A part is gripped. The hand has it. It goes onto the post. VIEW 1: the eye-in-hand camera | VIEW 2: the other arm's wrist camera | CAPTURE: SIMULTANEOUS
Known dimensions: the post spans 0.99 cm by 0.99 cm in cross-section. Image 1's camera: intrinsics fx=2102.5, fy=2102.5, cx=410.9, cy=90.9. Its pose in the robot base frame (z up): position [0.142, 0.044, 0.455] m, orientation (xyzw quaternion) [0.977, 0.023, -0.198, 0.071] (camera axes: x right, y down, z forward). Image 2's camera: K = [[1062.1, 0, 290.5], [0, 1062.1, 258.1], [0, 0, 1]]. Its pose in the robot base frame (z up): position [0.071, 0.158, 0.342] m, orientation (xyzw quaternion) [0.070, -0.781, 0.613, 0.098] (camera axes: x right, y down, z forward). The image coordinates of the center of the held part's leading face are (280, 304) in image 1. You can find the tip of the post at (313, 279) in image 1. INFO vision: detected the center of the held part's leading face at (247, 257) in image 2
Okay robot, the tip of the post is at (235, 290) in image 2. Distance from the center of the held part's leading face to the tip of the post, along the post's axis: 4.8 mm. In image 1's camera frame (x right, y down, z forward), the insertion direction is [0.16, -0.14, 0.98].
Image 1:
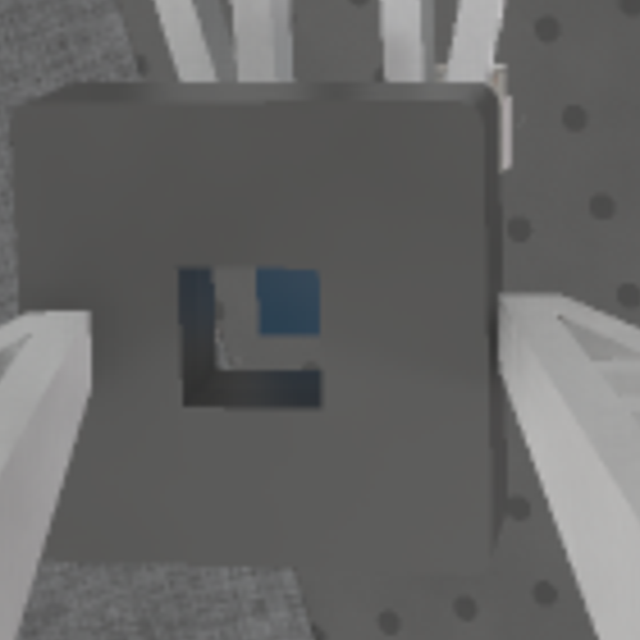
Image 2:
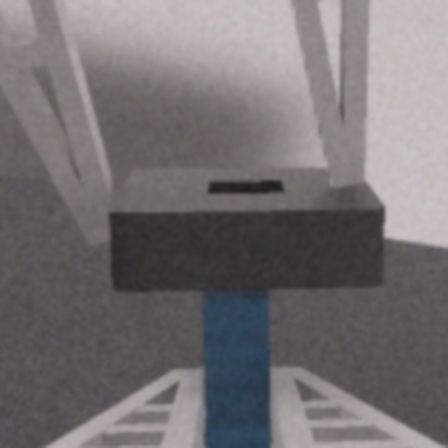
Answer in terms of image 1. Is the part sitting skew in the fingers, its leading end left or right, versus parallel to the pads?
Right

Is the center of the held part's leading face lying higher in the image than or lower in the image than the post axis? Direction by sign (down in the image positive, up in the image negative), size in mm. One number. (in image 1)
1

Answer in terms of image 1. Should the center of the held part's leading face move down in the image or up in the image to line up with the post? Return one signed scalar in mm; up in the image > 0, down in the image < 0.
1

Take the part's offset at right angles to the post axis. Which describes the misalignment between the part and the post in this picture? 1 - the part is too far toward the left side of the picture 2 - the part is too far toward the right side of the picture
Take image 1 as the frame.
1
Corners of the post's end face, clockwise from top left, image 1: (254, 222), (368, 222), (372, 337), (258, 335)
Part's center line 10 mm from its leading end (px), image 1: (252, 335)
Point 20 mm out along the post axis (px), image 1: (259, 340)
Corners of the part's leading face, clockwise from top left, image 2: (134, 233), (354, 230), (385, 287), (110, 292)
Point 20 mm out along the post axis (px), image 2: (233, 159)
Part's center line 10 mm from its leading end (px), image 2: (246, 193)
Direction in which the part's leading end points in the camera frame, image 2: [0.00, 0.97, 0.24]
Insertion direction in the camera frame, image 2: [0.00, 0.97, 0.24]
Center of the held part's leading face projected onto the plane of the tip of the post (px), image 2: (247, 288)
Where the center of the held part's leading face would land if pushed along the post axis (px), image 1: (292, 290)
